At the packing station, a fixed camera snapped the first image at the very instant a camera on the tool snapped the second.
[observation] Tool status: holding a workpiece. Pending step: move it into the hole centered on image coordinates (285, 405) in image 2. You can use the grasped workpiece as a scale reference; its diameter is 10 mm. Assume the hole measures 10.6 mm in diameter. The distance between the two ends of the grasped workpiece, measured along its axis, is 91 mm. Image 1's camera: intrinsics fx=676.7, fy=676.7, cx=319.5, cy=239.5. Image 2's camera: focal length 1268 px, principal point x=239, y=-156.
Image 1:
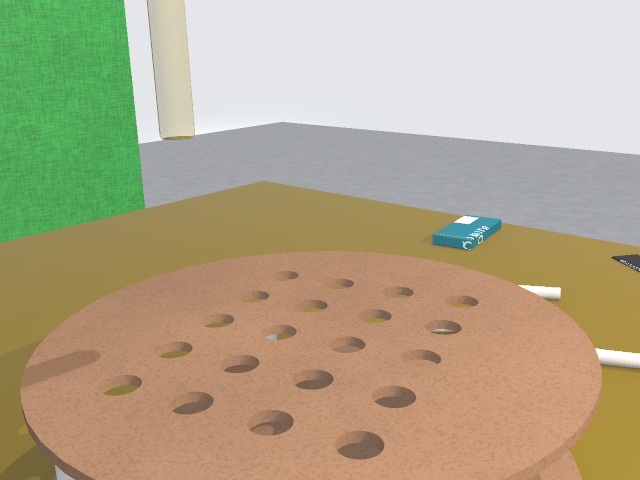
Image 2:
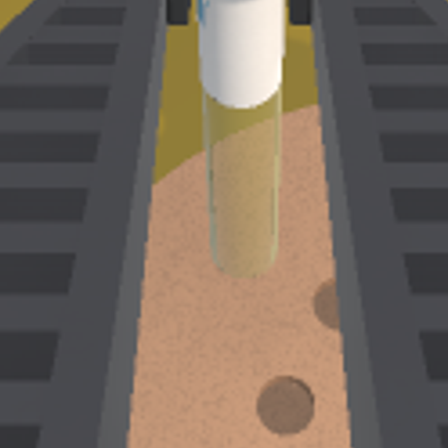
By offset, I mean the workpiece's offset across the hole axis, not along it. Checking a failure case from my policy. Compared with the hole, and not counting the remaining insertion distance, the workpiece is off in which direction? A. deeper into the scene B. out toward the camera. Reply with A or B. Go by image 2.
A

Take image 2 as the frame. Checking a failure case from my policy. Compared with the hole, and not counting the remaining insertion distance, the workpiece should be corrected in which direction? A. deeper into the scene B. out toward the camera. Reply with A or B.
B

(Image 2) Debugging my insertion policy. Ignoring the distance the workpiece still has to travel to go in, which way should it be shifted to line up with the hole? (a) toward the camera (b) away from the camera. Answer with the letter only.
a

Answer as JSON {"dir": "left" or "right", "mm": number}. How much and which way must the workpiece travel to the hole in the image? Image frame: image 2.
{"dir": "right", "mm": 7.5}

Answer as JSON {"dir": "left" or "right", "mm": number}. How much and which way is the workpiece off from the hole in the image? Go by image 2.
{"dir": "left", "mm": 7.5}

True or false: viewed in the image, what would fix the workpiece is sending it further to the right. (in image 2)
True
